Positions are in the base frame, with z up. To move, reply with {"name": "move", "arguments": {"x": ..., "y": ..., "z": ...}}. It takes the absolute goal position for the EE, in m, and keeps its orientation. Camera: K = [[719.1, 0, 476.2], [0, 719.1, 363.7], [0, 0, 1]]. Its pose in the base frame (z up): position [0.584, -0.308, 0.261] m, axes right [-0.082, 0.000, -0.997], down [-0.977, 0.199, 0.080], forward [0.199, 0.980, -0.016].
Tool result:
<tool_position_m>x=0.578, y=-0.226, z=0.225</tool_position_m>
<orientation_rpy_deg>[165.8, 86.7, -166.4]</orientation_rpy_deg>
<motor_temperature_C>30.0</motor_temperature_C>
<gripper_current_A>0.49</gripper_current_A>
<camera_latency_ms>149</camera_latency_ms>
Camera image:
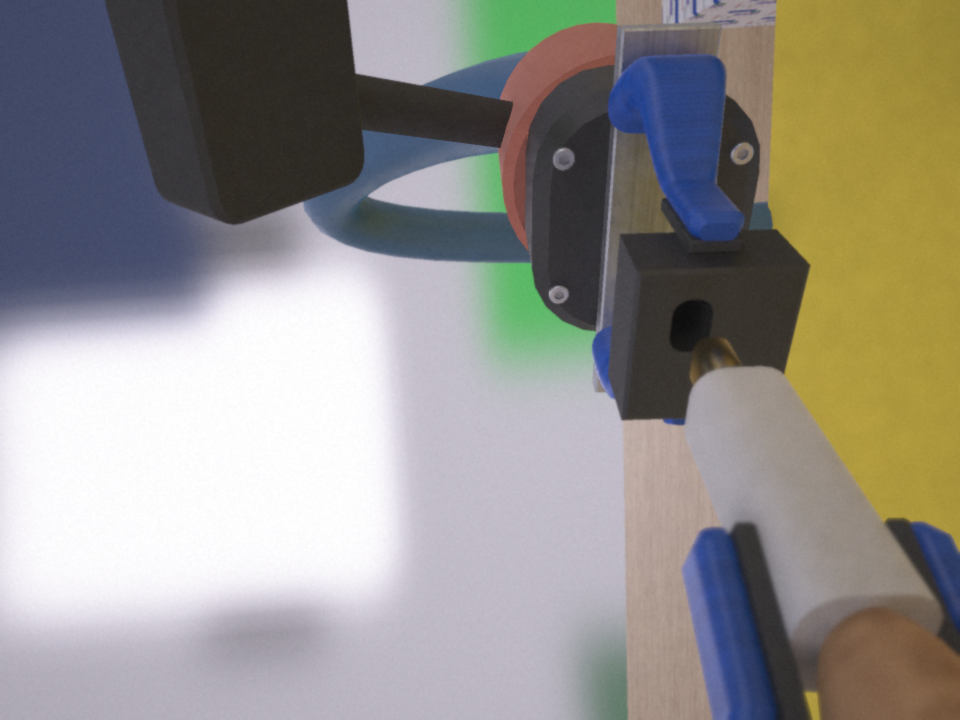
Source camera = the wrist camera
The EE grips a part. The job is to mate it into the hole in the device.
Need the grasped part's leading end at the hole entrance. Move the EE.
{"name": "move", "arguments": {"x": 0.585, "y": -0.218, "z": 0.224}}
